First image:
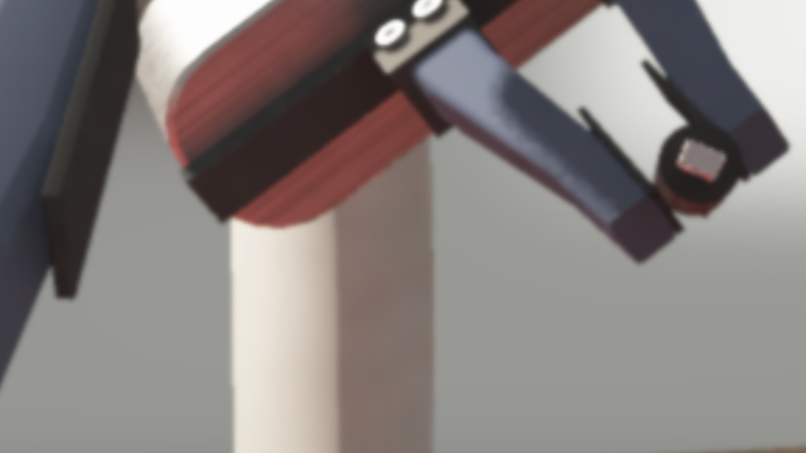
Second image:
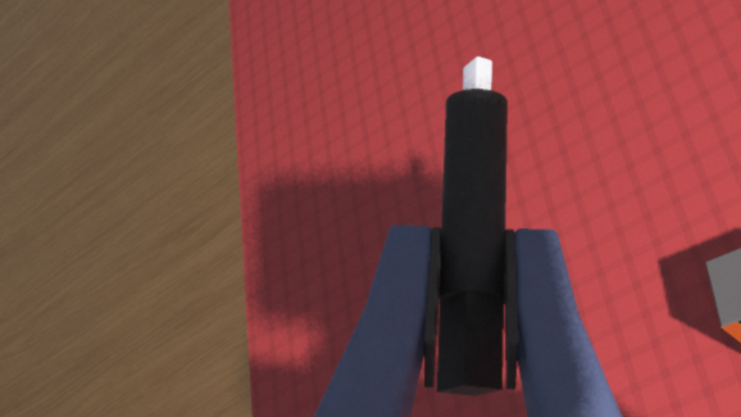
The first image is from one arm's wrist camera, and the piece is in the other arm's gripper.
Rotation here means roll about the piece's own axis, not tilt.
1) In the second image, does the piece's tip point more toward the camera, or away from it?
Away

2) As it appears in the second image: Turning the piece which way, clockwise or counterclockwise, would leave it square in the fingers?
Counterclockwise

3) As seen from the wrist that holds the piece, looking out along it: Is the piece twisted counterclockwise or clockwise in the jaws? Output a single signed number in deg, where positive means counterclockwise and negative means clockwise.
-29.0

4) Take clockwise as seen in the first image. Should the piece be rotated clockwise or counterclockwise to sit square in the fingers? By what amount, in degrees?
Clockwise, 29.0°

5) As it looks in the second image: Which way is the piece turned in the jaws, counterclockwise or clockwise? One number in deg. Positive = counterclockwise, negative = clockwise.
-29.0
